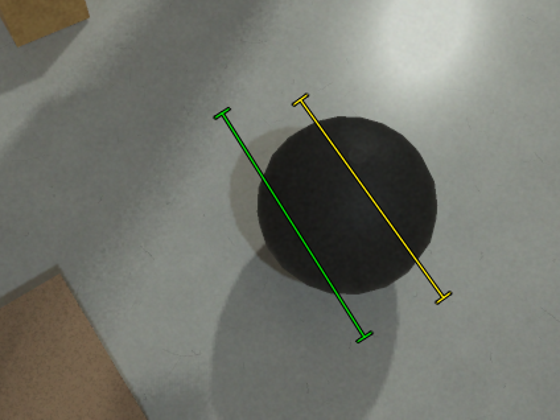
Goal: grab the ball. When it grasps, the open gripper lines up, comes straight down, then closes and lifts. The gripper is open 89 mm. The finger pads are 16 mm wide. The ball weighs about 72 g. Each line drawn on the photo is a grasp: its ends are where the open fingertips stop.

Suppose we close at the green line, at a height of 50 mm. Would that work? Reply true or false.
false
